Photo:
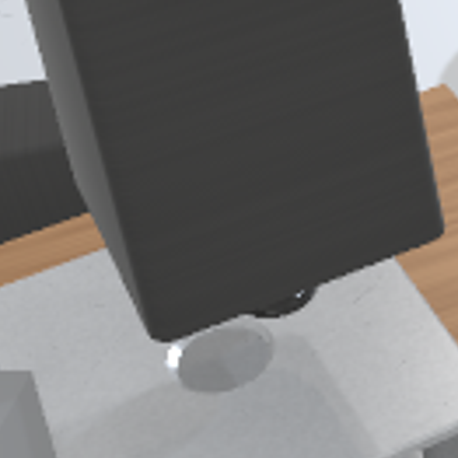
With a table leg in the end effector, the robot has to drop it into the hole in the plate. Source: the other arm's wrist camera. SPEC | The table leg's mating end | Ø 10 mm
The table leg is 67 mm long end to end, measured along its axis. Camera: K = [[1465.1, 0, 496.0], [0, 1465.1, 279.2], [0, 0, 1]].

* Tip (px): [275, 289]
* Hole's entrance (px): [220, 354]
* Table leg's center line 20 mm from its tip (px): [241, 147]
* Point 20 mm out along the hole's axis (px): [178, 218]
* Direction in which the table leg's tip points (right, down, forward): [0.07, 0.72, 0.69]
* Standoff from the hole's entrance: 7 mm
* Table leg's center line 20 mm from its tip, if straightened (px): [236, 144]
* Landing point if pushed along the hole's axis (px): [287, 335]

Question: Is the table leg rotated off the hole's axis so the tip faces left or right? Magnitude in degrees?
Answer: 1° left

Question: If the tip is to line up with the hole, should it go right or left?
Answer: Left

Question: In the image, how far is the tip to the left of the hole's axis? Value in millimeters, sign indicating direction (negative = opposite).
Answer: -8

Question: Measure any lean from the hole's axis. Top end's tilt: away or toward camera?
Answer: toward

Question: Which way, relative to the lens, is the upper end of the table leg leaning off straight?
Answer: Toward the lens
